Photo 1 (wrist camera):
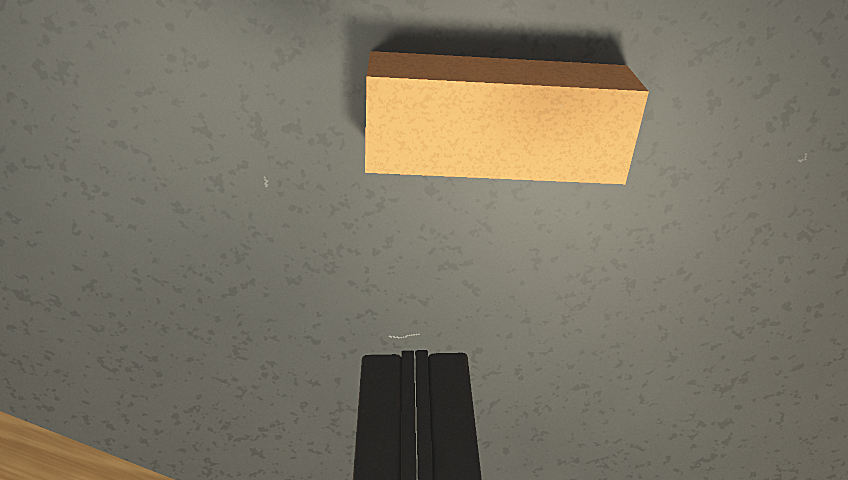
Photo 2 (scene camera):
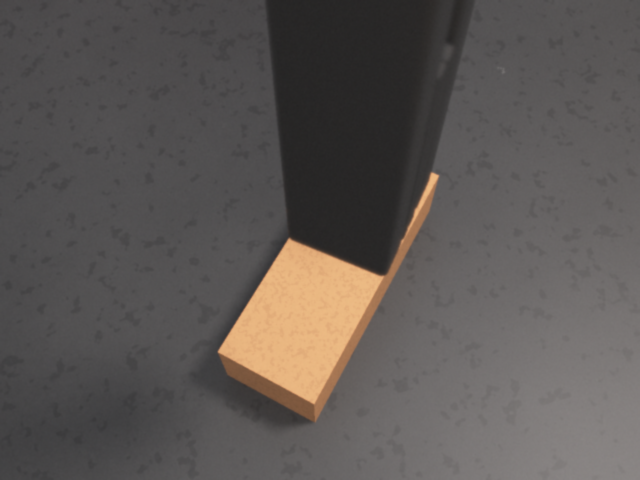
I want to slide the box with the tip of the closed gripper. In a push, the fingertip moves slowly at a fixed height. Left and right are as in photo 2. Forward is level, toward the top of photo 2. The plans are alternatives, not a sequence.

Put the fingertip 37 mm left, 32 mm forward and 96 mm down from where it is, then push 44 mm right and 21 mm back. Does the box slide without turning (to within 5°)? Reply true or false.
false

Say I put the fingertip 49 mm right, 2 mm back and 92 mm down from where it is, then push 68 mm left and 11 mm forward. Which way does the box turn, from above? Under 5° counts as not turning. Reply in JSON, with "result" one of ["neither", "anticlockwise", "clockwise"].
{"result": "clockwise"}

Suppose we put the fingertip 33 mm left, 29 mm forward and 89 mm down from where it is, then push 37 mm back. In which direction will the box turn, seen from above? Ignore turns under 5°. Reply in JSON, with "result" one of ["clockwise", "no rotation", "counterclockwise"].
{"result": "counterclockwise"}

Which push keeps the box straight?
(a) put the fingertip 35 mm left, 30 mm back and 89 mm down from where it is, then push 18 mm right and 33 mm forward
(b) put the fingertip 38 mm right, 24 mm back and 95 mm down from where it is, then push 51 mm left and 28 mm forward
(a)

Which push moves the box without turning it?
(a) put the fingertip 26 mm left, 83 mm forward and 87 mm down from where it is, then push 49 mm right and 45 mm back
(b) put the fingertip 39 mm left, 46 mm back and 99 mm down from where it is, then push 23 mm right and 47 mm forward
(b)

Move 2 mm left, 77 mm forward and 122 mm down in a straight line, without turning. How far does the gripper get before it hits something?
About 98 mm

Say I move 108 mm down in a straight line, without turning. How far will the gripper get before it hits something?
About 83 mm

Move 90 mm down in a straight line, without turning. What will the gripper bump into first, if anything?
The box
